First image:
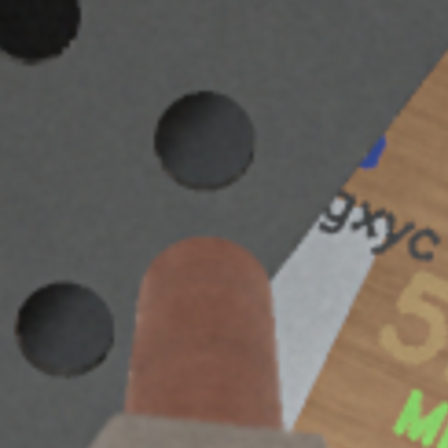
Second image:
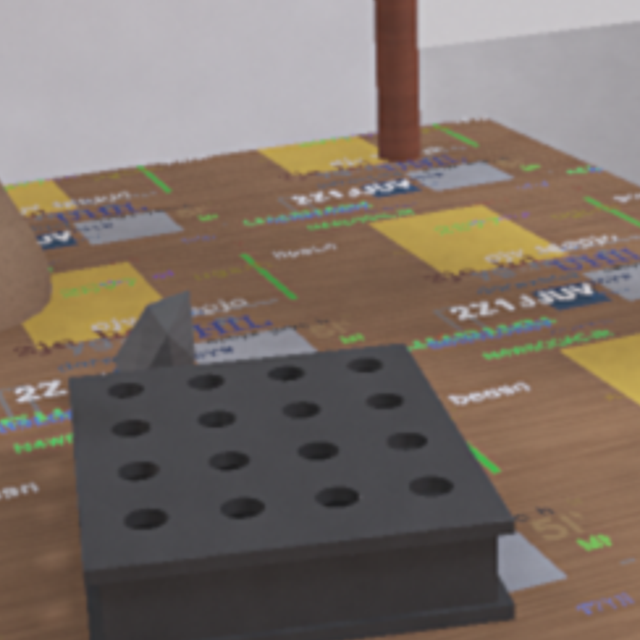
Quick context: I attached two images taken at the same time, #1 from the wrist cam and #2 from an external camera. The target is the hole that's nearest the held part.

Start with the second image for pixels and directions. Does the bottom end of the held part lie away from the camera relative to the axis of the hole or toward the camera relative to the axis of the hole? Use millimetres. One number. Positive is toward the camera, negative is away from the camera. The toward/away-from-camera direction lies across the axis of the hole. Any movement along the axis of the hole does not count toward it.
0
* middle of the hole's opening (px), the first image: (205, 141)
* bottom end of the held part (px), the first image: (206, 301)
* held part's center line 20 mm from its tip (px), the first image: (204, 366)
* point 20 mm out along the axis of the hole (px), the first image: (205, 175)
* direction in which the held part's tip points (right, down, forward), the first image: [-0.01, -0.30, 0.95]
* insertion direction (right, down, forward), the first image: [-0.01, -0.30, 0.95]
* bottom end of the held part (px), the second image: (399, 156)
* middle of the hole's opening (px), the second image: (406, 441)
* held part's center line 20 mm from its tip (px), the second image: (397, 74)
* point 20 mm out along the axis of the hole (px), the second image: (404, 368)
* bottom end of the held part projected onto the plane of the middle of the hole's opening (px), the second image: (406, 441)
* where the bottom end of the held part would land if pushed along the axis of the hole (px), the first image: (205, 141)
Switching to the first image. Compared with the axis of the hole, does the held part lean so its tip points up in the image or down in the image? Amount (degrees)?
0.2° up
